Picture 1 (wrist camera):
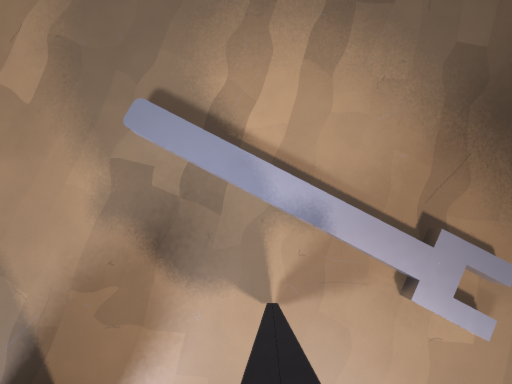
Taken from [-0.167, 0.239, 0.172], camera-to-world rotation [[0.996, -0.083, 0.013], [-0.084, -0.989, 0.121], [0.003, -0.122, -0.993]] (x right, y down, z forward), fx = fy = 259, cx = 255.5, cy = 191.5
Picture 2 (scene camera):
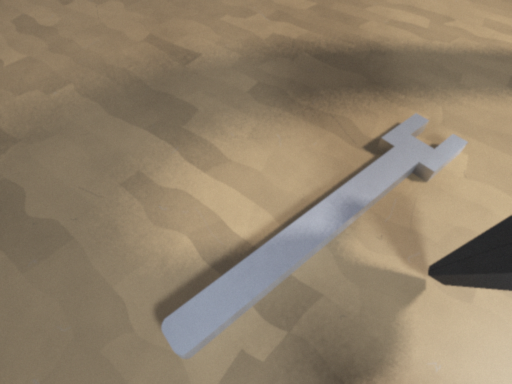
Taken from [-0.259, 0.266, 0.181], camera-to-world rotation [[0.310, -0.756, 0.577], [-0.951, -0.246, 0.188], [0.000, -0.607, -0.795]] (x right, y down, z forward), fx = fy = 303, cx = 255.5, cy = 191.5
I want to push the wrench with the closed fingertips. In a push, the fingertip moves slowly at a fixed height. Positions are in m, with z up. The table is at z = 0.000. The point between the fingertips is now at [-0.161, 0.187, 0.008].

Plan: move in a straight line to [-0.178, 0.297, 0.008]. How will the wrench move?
It slides, and turns clockwise by about 10° (seen from above).
